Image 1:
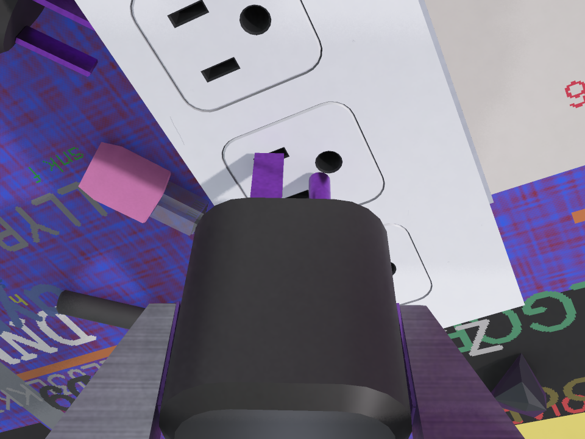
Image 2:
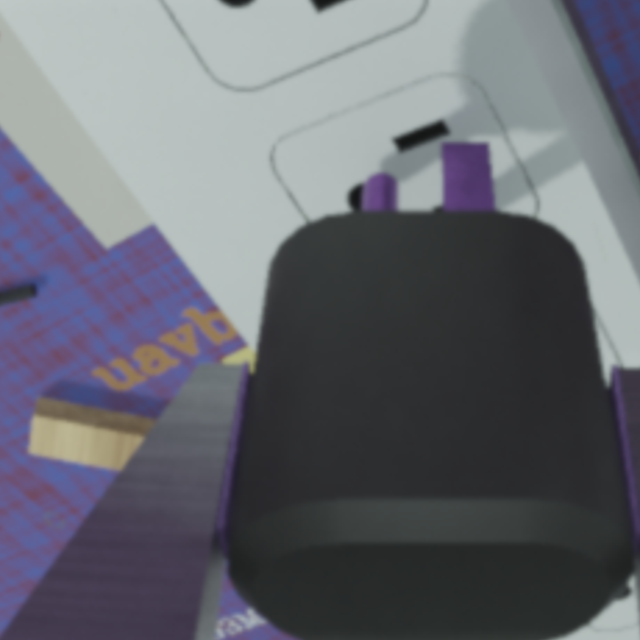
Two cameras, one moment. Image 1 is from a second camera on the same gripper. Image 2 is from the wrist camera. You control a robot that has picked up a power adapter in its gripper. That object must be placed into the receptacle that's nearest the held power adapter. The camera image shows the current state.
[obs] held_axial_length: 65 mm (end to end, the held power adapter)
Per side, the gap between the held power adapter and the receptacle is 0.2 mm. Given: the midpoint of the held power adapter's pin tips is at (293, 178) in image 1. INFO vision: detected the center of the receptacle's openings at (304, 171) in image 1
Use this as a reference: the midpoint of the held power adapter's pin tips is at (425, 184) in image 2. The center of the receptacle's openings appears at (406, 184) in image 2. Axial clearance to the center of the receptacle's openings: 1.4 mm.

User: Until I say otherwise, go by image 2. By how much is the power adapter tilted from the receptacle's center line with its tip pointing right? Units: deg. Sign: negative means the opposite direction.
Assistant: -1
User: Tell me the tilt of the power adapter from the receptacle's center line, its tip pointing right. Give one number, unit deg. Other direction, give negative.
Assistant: -1
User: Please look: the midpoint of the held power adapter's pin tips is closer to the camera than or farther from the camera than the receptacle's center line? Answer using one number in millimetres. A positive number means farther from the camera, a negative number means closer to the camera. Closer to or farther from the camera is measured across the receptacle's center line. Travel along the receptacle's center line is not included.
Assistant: -1.1
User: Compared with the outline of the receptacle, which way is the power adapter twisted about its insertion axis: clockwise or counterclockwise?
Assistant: It's twisted clockwise.
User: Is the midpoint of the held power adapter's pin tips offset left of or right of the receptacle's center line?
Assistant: right
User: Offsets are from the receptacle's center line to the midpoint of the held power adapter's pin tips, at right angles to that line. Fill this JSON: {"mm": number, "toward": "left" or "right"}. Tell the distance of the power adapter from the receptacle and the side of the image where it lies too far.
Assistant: {"mm": 2.5, "toward": "right"}
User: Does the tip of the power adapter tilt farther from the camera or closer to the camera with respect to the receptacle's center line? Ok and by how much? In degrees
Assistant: 1 degree farther
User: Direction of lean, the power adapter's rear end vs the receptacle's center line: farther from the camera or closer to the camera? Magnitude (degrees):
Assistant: 1 degree closer
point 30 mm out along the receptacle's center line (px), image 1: (305, 263)
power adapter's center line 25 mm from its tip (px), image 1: (290, 256)
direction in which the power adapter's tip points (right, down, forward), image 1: [0.01, -0.65, 0.76]
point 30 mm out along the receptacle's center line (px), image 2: (402, 340)
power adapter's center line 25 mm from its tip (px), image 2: (427, 309)
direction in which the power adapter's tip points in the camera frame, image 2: [-0.02, -0.61, 0.80]
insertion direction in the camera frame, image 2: [-0.01, -0.62, 0.78]
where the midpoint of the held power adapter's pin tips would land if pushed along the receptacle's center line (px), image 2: (425, 178)
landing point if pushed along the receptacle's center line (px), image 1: (293, 175)
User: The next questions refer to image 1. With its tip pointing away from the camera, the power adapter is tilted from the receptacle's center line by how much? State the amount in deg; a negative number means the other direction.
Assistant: -1
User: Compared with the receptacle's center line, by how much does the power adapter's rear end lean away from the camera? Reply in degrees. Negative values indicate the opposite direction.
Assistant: +1
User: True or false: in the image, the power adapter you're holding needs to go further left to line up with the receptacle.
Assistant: False
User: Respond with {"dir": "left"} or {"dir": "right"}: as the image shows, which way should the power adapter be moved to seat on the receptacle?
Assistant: {"dir": "right"}
